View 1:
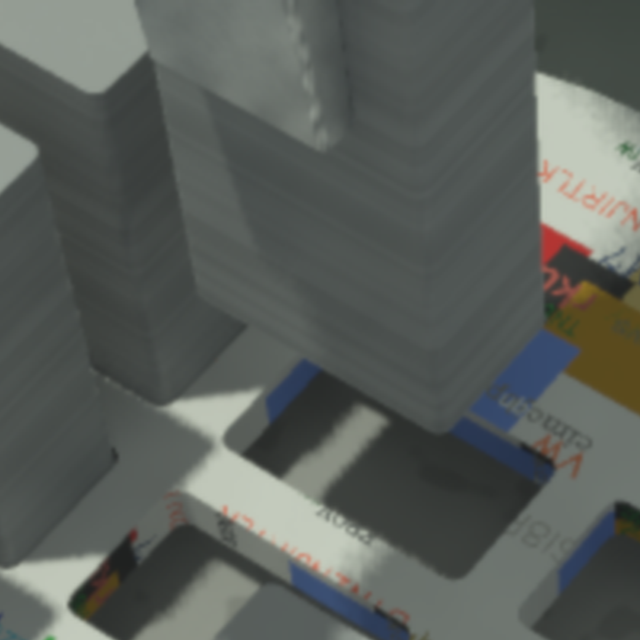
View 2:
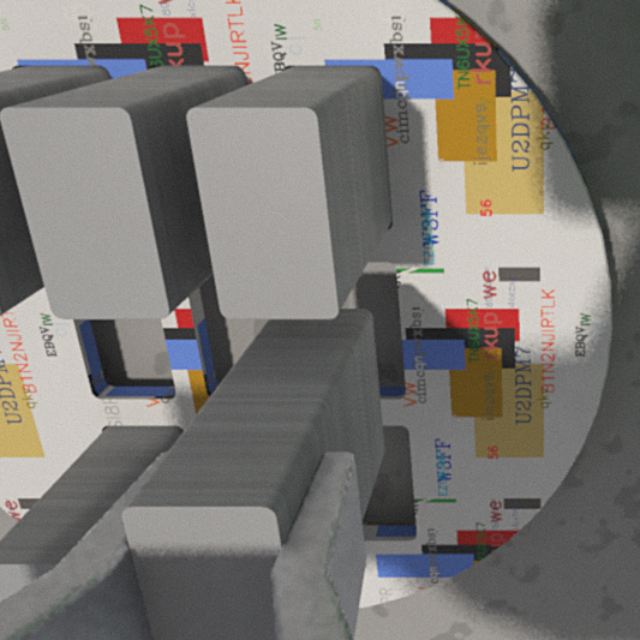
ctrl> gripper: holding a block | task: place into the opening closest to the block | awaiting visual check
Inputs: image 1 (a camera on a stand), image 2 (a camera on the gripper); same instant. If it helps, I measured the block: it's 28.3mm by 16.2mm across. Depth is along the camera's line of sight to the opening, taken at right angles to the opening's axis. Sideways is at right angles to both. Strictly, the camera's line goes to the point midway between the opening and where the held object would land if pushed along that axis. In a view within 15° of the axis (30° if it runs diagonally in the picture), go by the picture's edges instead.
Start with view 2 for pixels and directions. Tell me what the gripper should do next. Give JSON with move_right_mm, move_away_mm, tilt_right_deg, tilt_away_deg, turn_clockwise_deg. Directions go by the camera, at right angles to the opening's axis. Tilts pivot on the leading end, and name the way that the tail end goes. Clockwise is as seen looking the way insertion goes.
{"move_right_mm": 0.0, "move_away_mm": 0.1, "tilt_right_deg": 0, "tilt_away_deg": 0, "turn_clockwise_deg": 0}
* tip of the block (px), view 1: [370, 305]
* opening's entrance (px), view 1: [388, 453]
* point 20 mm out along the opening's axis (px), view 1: [373, 321]
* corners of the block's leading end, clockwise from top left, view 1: [301, 177], [551, 318], [442, 438], [190, 291]
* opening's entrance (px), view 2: [357, 333]
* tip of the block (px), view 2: [331, 385]
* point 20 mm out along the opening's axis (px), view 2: [334, 379]
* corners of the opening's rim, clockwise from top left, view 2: [305, 262], [396, 262], [406, 399], [322, 399]
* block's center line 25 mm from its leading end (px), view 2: [291, 465]
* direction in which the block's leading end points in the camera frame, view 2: [0.00, -0.42, 0.91]
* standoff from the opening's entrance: 22.3 mm
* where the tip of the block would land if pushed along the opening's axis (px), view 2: [357, 332]
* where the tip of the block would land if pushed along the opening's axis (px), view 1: [387, 452]
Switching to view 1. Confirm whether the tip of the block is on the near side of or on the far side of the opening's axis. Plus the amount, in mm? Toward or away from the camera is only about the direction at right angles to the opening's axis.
far side, 0.1 mm
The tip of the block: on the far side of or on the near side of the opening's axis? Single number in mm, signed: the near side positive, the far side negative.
-0.1
